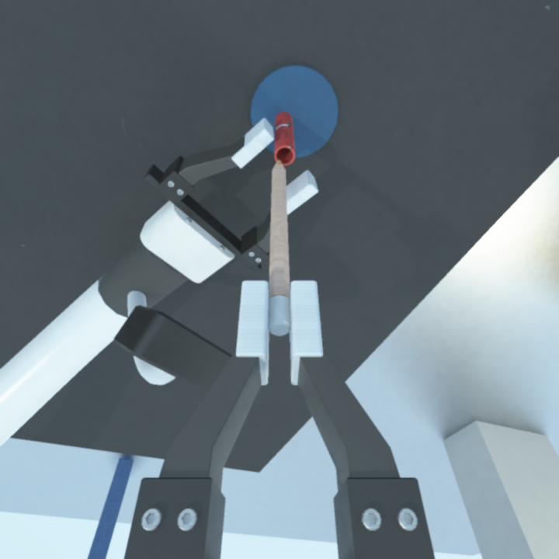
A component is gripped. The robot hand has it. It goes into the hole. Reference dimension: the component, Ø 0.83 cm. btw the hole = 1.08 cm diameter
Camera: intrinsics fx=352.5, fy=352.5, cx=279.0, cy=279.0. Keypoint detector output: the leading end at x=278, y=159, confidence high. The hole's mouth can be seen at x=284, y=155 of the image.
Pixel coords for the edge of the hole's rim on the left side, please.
x=276, y=155
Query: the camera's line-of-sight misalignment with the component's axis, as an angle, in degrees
24°
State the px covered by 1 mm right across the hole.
1.5
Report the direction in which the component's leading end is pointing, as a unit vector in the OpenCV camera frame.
[0.00, -0.67, 0.74]
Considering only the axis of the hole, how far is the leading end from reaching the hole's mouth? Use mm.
0.2 mm
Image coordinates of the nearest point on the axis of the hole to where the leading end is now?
x=284, y=155
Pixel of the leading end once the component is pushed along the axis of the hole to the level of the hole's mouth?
x=278, y=159
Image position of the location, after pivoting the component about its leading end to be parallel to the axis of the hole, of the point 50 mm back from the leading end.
x=278, y=198
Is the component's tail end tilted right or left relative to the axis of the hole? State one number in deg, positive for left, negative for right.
0
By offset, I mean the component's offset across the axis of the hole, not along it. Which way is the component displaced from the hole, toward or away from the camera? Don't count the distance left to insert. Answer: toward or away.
away
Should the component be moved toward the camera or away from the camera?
toward the camera
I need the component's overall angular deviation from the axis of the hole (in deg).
0°
